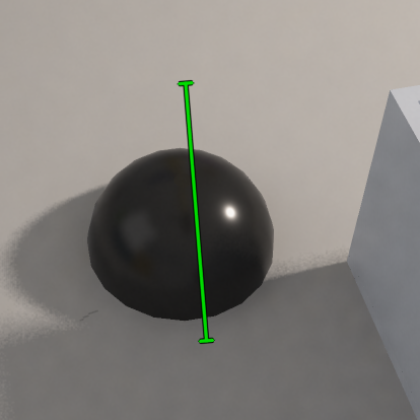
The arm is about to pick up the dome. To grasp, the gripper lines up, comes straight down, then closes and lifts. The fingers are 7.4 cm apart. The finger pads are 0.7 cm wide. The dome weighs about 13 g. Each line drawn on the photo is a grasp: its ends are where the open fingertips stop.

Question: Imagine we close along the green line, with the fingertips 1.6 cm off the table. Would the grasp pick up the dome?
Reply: No.
